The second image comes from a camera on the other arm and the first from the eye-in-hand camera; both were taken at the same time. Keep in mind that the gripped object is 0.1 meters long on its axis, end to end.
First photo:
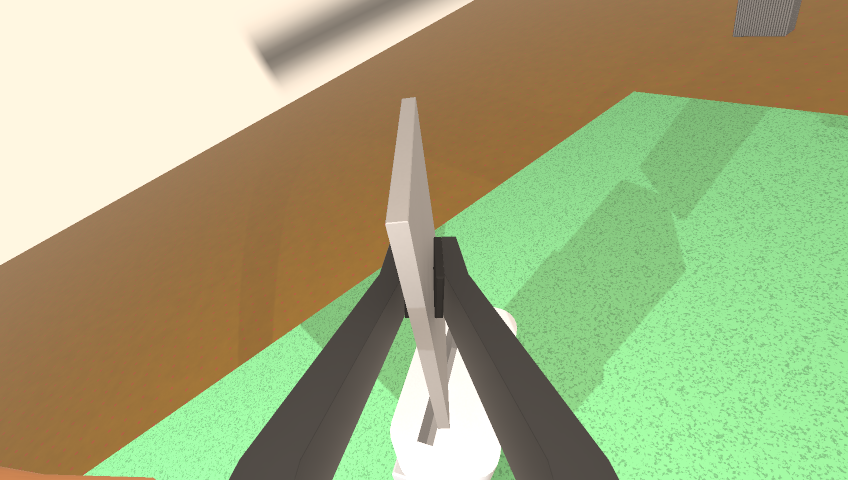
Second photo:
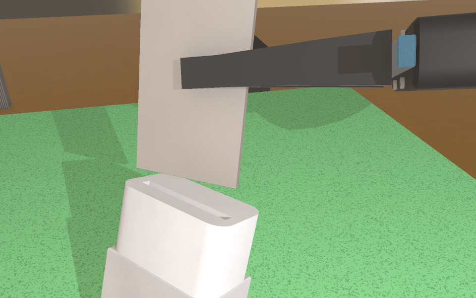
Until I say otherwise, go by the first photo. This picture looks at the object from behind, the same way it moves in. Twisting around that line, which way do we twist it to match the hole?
Clockwise.

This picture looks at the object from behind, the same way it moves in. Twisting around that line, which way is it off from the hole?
Counterclockwise.

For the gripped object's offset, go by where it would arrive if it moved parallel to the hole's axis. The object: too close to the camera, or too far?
Too far

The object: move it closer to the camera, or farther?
Closer

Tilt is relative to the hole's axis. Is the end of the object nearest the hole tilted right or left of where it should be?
right

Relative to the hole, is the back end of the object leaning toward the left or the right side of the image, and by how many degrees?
Toward the left side, 6 degrees

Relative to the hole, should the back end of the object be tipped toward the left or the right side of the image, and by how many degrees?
Toward the right side, 6 degrees

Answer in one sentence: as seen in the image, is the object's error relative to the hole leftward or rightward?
Its error is leftward.

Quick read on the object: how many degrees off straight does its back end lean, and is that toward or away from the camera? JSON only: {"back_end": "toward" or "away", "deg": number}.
{"back_end": "away", "deg": 4}

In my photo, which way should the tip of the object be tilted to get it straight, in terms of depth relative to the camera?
Away from the camera

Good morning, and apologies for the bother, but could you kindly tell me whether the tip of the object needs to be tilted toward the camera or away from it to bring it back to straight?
Away
